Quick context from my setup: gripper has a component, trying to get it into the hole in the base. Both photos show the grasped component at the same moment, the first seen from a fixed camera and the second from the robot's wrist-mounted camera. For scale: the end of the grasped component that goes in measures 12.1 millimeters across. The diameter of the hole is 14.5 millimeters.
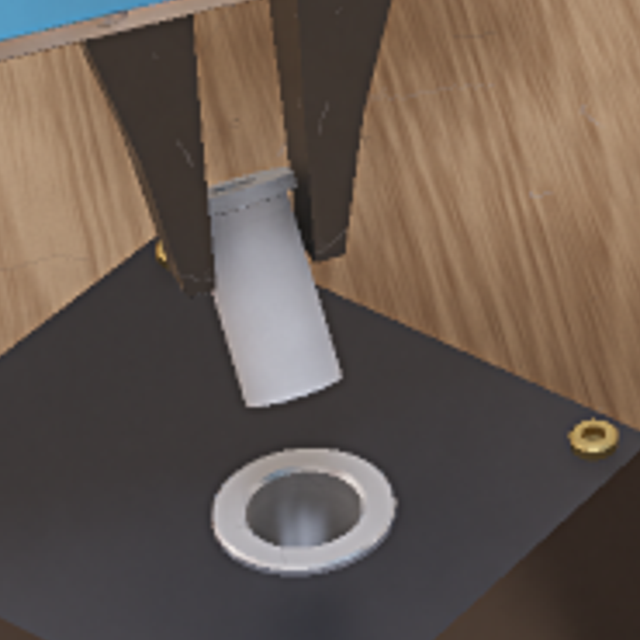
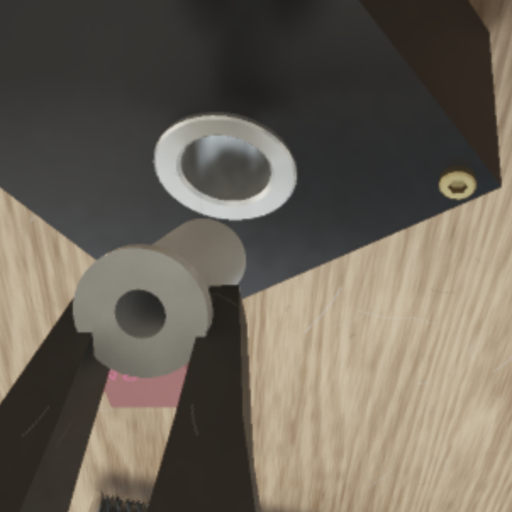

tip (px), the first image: (294, 390)
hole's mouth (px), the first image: (303, 506)
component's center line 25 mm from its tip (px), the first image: (236, 196)
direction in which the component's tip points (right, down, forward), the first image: [0.26, 0.96, 0.12]
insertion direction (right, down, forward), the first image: [-0.05, 0.82, 0.58]
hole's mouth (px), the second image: (225, 172)
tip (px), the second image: (205, 258)
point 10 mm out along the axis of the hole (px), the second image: (215, 215)
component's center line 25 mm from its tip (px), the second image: (144, 310)
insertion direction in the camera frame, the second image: [-0.02, -0.71, 0.70]
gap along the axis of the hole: 18.8 mm
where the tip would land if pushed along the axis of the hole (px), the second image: (225, 172)
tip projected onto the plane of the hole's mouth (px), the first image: (303, 506)
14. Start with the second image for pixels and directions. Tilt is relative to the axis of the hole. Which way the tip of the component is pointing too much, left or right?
It points too much to the right.
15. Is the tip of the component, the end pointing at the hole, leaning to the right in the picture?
Yes
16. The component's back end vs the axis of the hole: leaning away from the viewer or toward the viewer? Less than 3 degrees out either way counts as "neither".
toward
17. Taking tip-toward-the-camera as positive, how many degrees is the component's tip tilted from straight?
-31 degrees
